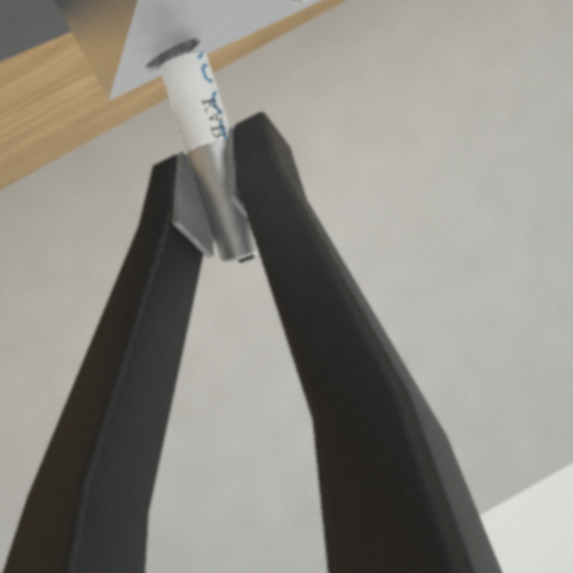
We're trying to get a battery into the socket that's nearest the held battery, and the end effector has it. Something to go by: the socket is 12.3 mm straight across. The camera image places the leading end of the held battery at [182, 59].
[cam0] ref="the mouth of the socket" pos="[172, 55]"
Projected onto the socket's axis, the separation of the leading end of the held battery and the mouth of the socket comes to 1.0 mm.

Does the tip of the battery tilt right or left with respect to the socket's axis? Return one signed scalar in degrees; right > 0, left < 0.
11

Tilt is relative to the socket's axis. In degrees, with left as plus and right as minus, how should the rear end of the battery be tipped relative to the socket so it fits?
-11°

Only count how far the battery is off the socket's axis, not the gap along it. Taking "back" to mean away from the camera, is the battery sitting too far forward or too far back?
too far back

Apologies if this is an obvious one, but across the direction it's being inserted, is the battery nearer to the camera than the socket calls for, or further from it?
further
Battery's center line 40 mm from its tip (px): [239, 236]
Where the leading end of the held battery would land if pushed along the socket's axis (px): [180, 55]
